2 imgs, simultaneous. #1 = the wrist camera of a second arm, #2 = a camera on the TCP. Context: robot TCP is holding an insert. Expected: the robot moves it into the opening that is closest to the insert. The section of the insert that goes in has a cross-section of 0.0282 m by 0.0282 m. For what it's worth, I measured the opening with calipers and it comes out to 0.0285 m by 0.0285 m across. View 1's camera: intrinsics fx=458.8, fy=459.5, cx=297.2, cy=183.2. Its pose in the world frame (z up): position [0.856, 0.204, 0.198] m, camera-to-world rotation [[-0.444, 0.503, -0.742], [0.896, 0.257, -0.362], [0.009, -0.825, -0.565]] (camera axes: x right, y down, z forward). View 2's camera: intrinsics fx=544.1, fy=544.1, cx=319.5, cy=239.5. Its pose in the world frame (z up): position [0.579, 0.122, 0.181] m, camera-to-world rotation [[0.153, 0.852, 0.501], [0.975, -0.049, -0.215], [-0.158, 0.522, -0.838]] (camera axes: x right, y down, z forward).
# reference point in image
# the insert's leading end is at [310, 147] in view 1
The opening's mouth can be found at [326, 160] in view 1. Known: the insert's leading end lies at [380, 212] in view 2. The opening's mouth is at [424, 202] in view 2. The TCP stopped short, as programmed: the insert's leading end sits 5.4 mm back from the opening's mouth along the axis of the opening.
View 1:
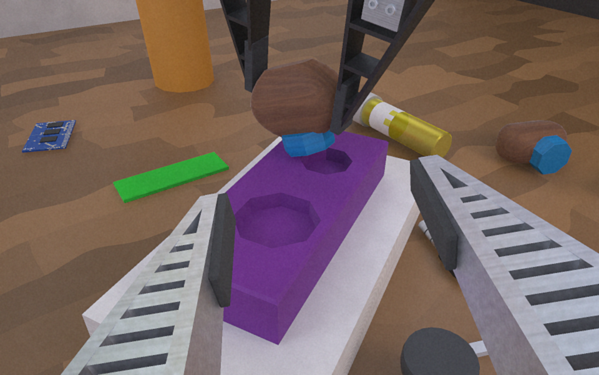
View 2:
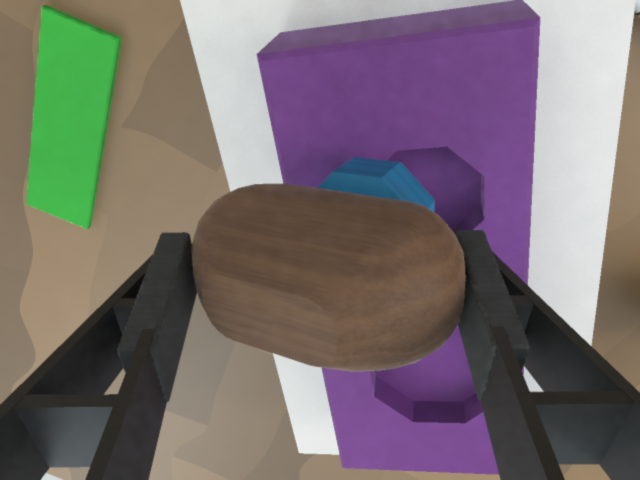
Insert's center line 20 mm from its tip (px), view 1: [301, 114]
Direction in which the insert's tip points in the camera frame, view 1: [0.26, 0.91, 0.33]
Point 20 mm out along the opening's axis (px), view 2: [425, 244]
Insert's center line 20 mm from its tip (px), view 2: [342, 248]
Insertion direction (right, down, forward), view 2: [0.16, -0.52, 0.84]
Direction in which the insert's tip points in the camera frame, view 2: [0.50, -0.42, 0.75]
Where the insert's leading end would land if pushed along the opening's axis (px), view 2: [382, 202]
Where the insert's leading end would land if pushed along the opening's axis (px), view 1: [310, 155]
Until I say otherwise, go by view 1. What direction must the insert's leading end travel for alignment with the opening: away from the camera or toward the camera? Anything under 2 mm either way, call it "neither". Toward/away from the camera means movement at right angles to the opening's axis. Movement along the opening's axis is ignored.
Toward
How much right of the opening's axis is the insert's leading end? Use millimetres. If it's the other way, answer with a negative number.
-9
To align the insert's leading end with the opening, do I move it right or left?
Right
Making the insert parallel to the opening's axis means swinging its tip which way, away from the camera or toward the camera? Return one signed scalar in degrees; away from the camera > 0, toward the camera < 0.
13
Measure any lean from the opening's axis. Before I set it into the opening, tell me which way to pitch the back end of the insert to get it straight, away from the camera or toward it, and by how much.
Toward the camera by 13°
